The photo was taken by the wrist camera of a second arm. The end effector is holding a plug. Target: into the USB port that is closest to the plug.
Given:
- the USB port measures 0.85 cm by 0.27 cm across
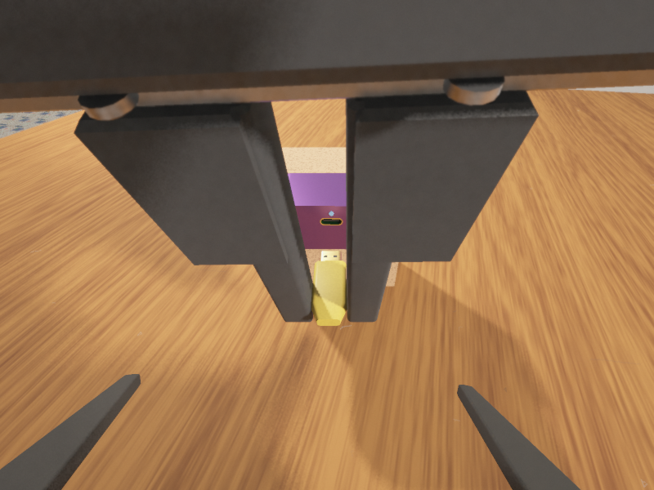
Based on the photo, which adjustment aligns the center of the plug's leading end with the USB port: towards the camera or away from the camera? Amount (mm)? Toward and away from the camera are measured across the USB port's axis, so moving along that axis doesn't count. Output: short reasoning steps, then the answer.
Tip at (330, 253), USB port at (331, 221)
Gap along the axis ≈ 14.5 mm
Pushed straight in, it lands at (331, 230)
Its miss has a component of 8.9 px away from the camera
Scale that way ≈ 1.93 px/mm
Offset = 8.9 / 1.93 = 4.6 mm
Final answer: 4.6 mm towards
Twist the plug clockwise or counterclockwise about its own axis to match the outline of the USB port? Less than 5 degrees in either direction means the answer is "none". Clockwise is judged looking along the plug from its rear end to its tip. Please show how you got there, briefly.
Across its tip, its midline runs from (320, 253) to (341, 252)
Matched to the USB port, that would run from (320, 252) to (341, 253)
So it's rolled about 2° counterclockwise
Final answer: none
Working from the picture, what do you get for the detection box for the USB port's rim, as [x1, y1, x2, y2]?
[321, 218, 341, 224]
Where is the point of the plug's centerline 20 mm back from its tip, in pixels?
(329, 291)
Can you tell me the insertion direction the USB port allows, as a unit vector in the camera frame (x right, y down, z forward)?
[0.03, -0.64, 0.77]
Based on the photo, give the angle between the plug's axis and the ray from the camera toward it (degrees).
41
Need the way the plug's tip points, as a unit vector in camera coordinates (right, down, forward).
[0.03, -0.64, 0.77]
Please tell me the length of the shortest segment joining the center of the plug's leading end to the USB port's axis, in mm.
4.6
